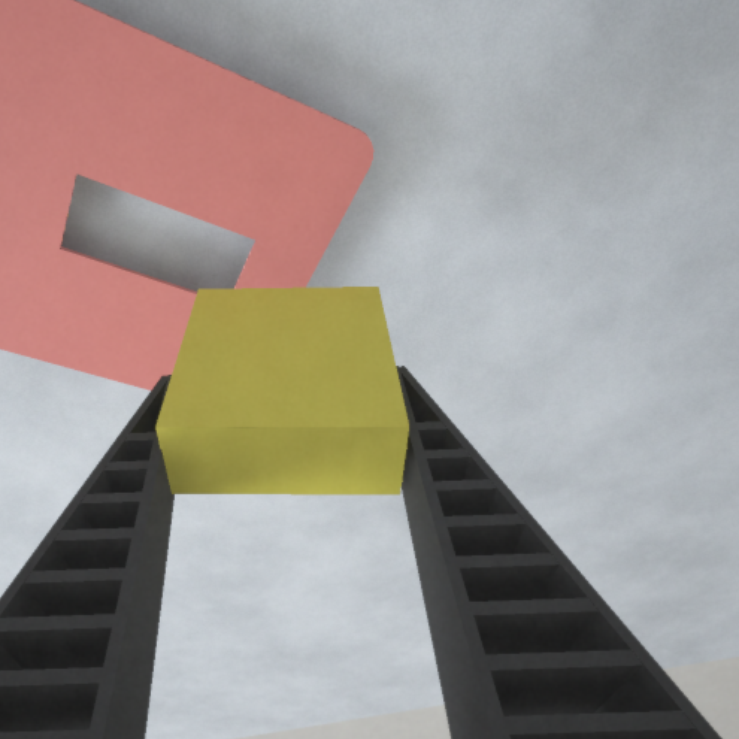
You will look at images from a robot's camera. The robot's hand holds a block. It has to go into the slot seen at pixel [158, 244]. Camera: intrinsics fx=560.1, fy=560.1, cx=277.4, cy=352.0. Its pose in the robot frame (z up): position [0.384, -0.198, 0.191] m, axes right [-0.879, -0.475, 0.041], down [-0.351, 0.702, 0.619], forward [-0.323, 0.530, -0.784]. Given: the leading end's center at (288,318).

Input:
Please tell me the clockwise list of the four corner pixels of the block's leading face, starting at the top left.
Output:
(198,289), (378,286), (374,345), (206,347)
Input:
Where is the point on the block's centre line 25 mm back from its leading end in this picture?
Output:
(286,373)
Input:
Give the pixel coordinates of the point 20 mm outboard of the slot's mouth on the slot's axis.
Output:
(149,278)
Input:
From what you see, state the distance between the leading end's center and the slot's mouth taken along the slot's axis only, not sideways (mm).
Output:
27.7 mm
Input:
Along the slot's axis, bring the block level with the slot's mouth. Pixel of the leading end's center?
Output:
(283,268)
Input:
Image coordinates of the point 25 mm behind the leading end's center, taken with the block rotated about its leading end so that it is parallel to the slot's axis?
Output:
(294,376)
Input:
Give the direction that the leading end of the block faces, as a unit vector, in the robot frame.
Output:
[-0.09, 0.00, -1.00]
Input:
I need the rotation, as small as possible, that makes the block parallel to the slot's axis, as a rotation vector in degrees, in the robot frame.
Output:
[0, -5, 0]
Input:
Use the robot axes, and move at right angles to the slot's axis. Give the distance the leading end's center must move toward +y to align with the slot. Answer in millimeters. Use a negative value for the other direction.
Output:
10.2
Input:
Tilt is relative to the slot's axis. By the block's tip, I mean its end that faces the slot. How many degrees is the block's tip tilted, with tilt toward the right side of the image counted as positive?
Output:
5°
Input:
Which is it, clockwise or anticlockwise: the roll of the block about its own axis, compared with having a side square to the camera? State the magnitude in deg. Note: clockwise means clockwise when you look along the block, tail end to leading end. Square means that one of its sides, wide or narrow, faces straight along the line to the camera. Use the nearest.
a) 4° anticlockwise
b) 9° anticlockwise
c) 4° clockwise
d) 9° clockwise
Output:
a
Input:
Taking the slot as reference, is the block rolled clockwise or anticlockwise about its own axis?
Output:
anticlockwise
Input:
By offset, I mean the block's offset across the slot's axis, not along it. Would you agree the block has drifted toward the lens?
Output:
No
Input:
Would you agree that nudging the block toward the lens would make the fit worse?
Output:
No
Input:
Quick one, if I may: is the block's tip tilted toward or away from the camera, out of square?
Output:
Away
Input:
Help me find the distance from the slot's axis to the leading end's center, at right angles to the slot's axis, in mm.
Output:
39.7 mm
